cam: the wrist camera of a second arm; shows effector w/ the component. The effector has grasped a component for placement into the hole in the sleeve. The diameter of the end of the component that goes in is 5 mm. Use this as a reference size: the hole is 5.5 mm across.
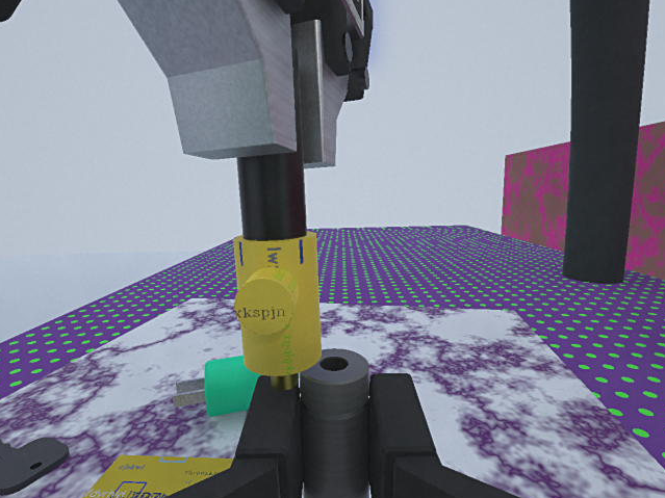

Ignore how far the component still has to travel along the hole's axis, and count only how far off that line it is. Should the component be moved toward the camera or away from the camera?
away from the camera
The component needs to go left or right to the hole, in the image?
Right
